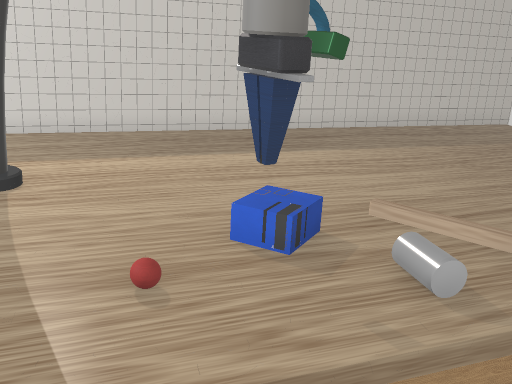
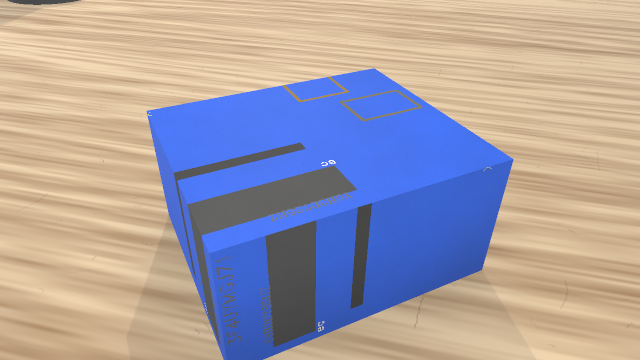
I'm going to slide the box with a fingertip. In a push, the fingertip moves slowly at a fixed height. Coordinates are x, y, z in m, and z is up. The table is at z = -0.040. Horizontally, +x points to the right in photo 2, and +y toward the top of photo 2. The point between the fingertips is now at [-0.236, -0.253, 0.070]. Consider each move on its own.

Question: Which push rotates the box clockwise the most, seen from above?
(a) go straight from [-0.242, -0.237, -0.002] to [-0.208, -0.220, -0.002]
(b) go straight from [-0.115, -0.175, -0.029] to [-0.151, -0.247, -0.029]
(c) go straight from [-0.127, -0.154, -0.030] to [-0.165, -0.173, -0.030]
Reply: (b)
